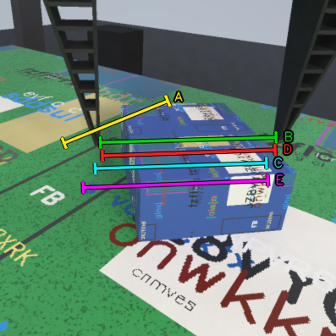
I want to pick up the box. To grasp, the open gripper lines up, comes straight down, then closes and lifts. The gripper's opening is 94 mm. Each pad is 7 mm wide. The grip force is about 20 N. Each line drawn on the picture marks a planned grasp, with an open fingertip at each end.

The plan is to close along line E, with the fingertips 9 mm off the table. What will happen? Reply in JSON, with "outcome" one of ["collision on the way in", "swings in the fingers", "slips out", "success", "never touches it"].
{"outcome": "success"}
